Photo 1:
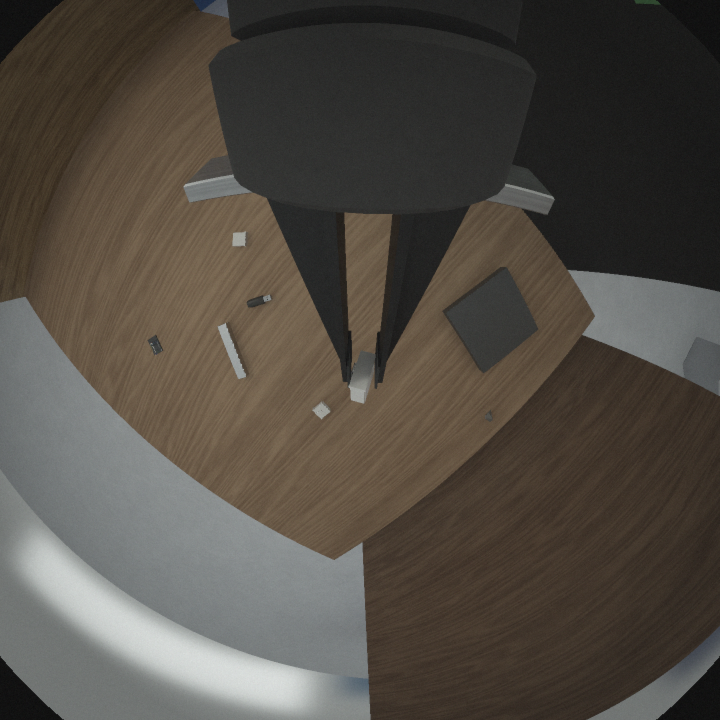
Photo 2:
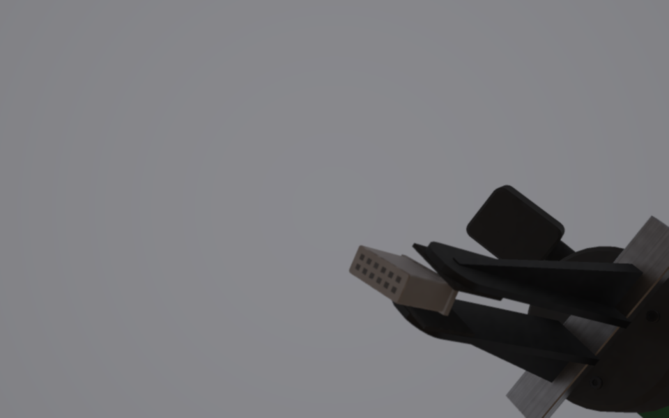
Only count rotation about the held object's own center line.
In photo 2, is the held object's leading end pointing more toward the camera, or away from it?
toward

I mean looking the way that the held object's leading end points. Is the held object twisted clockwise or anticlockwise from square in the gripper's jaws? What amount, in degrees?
clockwise, 14°

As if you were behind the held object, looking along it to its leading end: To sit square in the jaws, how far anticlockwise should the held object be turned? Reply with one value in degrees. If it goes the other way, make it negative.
+14

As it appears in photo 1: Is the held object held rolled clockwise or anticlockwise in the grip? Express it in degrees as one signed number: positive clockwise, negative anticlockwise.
+14

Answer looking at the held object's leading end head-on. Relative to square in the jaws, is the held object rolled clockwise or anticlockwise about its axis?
anticlockwise
